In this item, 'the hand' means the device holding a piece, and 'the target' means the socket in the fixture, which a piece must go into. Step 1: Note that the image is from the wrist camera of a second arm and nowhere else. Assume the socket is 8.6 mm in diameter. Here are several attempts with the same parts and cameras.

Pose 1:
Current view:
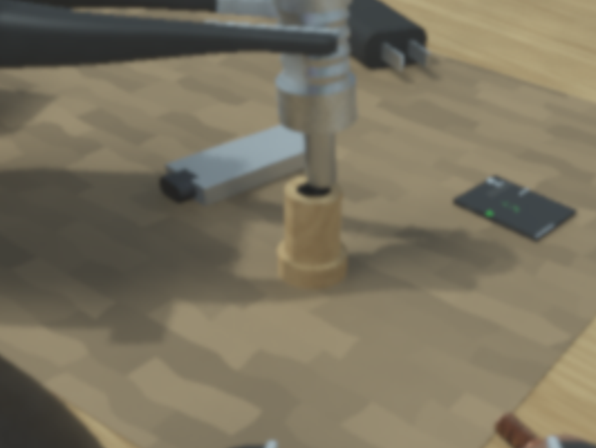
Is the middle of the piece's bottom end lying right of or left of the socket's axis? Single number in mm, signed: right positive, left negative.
2.1
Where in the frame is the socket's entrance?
[313, 189]
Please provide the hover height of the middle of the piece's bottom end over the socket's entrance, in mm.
1.7

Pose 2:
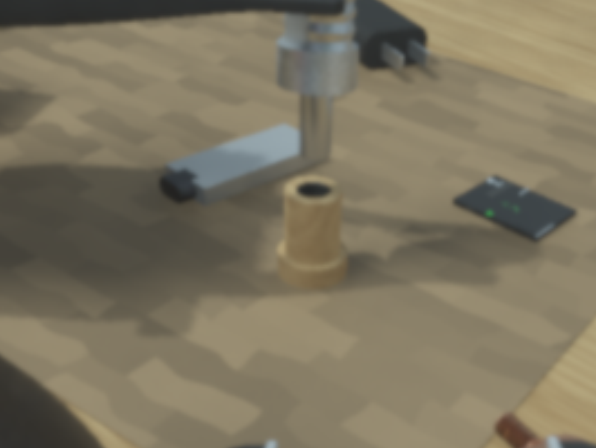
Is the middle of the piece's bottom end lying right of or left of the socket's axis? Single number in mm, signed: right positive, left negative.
0.2
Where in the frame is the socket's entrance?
[313, 189]
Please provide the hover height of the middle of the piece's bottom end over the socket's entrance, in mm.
10.5

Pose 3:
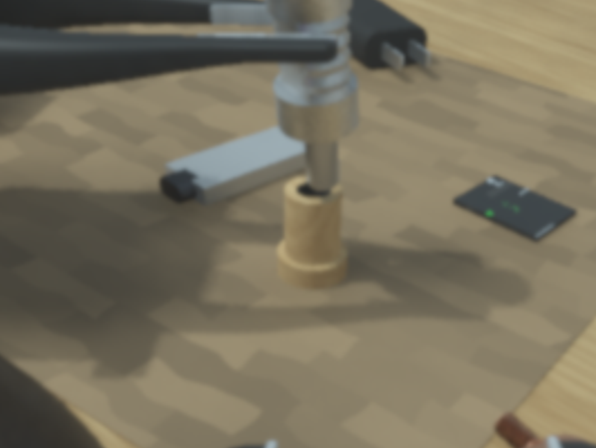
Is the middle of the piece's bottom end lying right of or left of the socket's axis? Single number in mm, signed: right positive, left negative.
2.6
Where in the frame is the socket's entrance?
[313, 189]
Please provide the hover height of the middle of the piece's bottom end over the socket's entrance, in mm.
5.3

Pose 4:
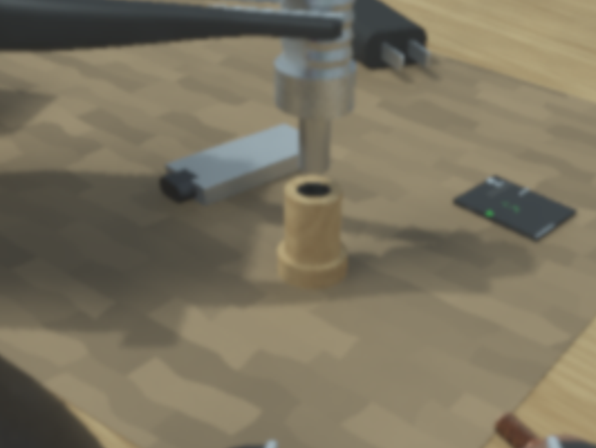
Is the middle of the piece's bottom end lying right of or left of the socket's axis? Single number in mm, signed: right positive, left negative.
0.0
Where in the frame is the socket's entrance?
[313, 189]
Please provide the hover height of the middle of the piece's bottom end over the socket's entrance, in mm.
6.1

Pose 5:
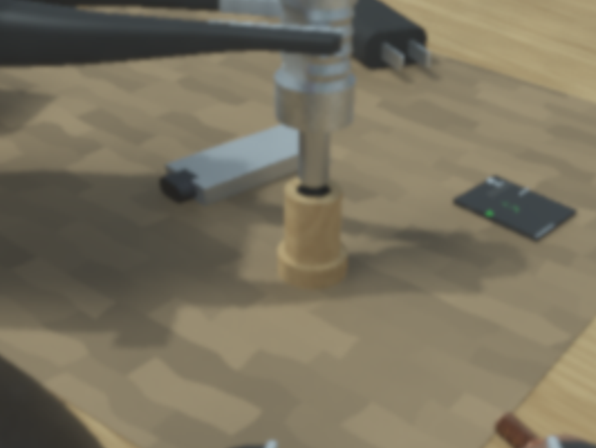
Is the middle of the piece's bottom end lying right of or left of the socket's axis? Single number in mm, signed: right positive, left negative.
-0.1
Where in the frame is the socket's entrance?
[313, 189]
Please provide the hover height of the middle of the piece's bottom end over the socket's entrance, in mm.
2.7

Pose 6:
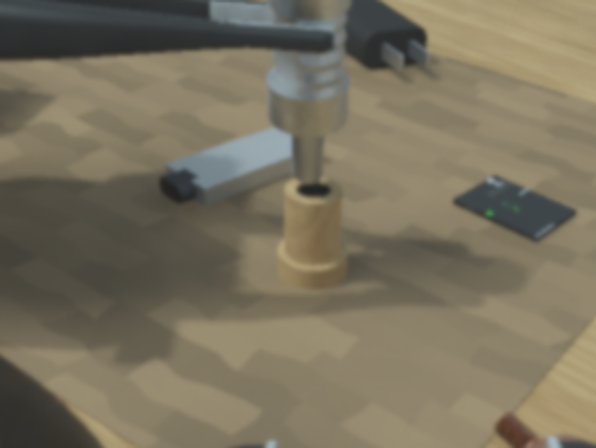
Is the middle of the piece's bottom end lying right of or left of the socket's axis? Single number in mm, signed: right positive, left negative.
-1.6
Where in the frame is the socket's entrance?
[313, 189]
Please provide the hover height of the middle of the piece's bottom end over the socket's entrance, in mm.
4.0

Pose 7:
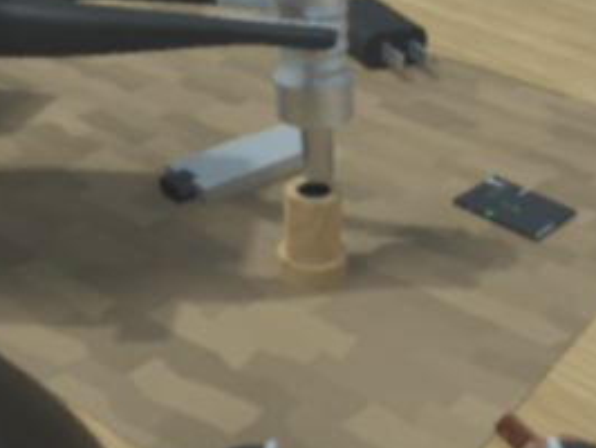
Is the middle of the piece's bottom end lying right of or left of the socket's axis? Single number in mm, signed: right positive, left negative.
1.2
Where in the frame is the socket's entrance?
[313, 189]
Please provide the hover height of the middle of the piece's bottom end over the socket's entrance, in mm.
2.6

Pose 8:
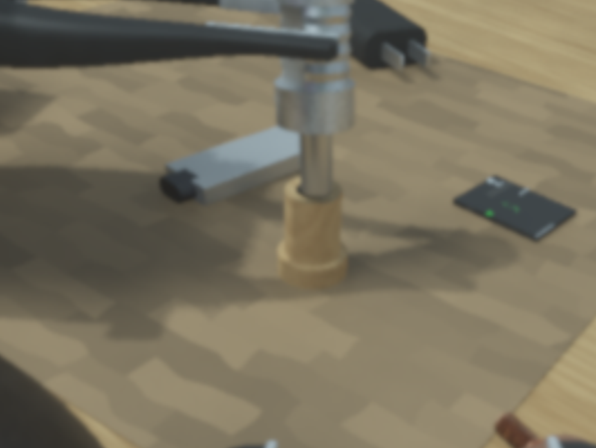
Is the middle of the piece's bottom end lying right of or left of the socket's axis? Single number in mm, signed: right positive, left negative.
0.7
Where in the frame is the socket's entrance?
[313, 189]
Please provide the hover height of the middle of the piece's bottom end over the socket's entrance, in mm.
2.1
